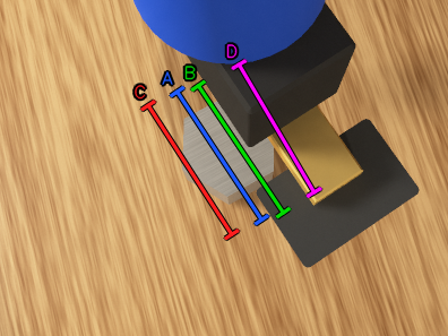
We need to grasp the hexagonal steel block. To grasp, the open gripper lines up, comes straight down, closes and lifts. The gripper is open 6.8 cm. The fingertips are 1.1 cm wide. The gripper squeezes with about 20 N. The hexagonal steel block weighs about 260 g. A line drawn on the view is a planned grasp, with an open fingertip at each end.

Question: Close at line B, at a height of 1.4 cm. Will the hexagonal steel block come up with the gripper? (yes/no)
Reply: yes
